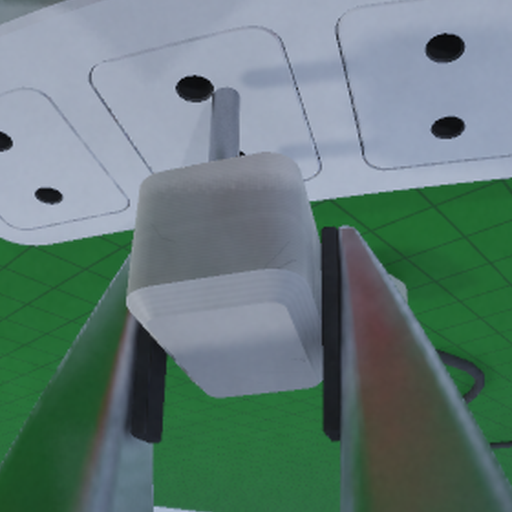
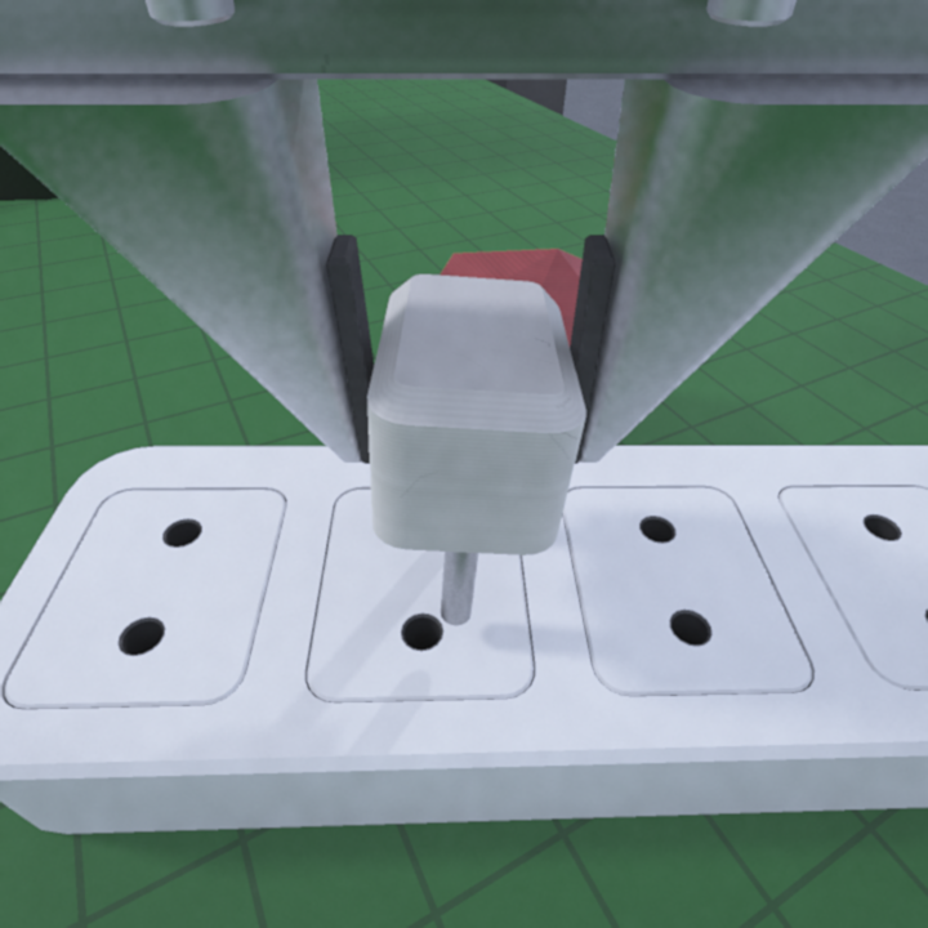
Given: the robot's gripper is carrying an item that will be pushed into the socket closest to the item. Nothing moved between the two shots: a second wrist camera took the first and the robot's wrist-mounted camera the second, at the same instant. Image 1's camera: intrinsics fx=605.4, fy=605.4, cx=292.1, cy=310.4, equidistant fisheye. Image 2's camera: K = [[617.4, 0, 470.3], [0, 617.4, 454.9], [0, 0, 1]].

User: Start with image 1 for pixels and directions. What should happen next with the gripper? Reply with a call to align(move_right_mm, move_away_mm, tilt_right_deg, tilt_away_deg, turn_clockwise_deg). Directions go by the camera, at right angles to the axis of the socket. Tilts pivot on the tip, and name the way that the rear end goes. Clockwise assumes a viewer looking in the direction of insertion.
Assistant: align(-4.8, 1.7, -1, 5, -2)

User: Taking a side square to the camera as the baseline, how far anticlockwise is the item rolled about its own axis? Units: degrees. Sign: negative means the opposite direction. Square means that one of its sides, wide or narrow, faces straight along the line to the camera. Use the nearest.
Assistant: 15
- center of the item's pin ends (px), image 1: [241, 136]
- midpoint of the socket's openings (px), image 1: [213, 126]
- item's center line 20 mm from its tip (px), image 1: [240, 232]
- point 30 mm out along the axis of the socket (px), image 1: [203, 280]
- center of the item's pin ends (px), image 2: [456, 563]
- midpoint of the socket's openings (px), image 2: [423, 577]
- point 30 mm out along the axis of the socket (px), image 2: [418, 432]
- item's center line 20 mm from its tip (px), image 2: [465, 463]
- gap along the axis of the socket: 3.6 mm
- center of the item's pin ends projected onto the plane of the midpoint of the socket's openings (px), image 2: [456, 577]
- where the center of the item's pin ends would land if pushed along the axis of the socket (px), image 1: [242, 121]

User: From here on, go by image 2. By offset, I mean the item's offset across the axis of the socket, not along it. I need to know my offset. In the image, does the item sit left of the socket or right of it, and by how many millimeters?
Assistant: Right of it, 5.1 mm

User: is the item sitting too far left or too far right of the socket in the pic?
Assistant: too far right
